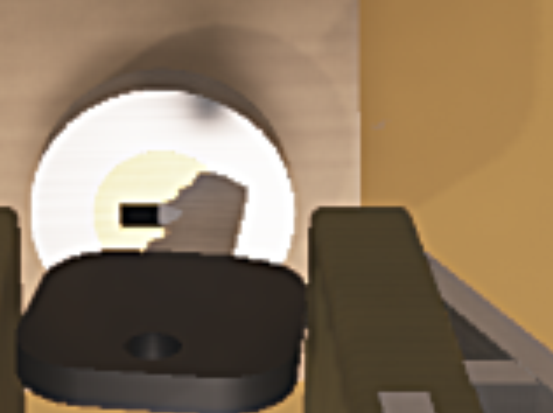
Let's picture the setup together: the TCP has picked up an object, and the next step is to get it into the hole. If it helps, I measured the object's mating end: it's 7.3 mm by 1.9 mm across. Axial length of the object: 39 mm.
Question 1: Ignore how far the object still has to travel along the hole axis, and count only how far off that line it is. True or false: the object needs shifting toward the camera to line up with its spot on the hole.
False
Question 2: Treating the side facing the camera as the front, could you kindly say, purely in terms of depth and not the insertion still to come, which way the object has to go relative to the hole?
Toward the back
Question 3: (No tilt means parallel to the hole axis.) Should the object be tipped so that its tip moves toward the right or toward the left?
Its tip should move toward the left.
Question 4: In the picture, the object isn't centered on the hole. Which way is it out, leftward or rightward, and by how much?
Rightward, 4.4 mm
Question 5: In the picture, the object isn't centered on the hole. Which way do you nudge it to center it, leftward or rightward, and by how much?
Leftward, 4.4 mm
